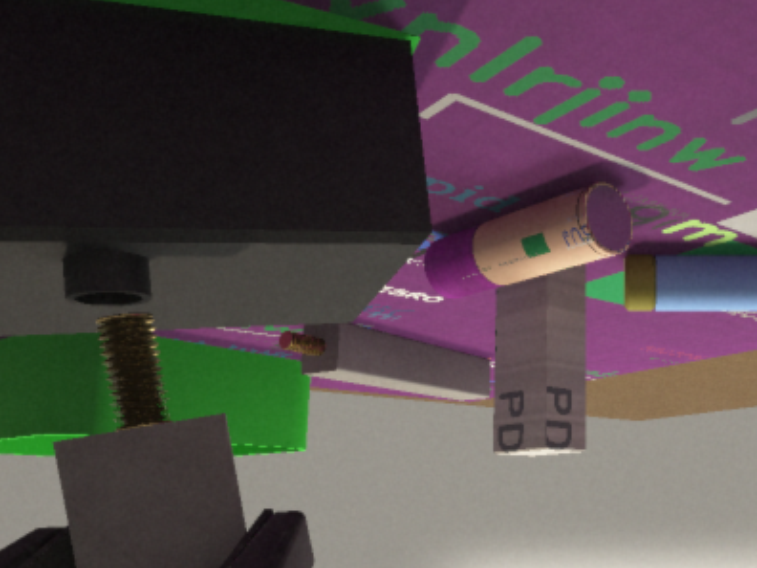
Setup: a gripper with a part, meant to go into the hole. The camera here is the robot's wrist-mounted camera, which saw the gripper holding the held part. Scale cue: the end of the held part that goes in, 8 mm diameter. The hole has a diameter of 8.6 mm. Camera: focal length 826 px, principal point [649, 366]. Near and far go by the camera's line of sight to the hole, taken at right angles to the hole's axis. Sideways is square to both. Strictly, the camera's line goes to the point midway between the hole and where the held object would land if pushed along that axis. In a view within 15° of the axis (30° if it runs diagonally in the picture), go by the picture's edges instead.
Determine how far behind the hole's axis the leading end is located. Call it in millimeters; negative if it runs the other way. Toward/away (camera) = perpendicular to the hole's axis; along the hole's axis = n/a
+3
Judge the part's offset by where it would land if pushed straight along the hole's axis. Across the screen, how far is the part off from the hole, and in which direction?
2 mm to the right
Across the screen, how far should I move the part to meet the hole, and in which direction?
2 mm to the left
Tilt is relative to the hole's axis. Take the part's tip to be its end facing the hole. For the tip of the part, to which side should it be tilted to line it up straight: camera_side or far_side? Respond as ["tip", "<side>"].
["tip", "far_side"]
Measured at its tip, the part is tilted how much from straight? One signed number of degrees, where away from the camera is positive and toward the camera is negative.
-4°
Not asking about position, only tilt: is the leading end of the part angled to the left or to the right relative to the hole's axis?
left
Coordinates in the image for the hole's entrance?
[109, 299]
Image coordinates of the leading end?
[124, 316]
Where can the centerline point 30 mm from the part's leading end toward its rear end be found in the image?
[159, 506]
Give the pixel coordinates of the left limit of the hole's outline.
[74, 299]
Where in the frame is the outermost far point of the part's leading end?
[124, 320]
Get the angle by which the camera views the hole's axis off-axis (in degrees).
77°
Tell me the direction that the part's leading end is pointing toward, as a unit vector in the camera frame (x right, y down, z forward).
[-0.18, -0.98, 0.00]
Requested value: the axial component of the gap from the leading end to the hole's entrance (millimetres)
2 mm
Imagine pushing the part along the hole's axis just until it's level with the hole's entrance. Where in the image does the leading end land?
[123, 303]
